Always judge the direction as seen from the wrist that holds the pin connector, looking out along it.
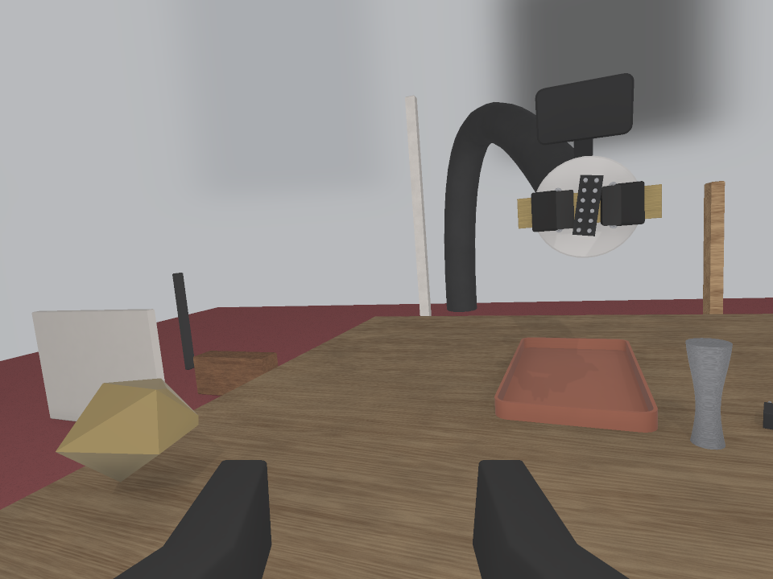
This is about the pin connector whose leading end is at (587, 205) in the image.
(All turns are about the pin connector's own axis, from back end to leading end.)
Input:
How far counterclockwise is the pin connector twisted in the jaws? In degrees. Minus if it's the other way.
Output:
9
